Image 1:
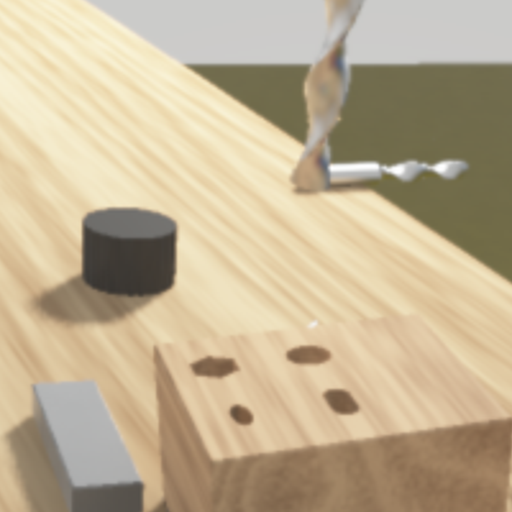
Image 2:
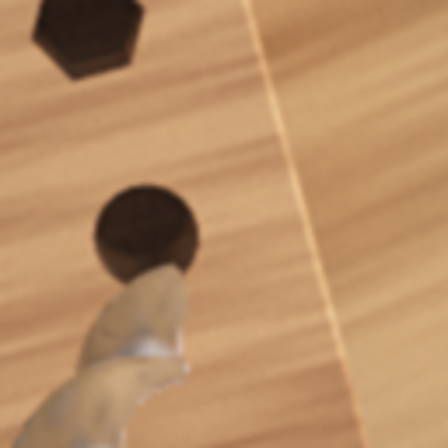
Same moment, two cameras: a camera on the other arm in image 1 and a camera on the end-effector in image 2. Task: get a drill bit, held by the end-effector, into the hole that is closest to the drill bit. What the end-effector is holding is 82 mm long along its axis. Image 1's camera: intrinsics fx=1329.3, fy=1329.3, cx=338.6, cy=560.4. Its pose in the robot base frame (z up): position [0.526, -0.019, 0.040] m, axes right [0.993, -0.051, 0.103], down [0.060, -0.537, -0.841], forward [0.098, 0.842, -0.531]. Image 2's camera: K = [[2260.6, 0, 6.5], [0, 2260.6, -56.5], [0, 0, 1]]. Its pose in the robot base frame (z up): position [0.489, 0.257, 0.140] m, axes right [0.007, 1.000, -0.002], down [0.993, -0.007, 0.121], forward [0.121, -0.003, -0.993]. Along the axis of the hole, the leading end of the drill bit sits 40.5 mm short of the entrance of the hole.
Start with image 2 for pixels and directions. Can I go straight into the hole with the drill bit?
No. Tilt the drill bit's rear end 14° right and 9° up in the image, pivoting on its leading end. Then guide it straight in.

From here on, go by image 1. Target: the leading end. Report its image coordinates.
(308,184)

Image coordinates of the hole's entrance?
(308,355)

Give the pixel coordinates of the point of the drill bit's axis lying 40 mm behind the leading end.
(341,7)

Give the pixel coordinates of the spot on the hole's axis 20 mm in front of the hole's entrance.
(308,274)

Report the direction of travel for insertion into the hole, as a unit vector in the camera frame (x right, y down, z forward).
[-0.01, 0.83, 0.56]

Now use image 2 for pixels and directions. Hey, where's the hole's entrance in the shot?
(146,236)

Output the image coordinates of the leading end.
(162,313)

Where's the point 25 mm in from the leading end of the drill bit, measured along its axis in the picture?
(95,427)

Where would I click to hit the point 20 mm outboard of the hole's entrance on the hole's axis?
(153,271)

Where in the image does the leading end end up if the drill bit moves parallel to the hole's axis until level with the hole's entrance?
(146,236)

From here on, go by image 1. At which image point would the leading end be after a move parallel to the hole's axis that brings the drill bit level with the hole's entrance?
(308,355)
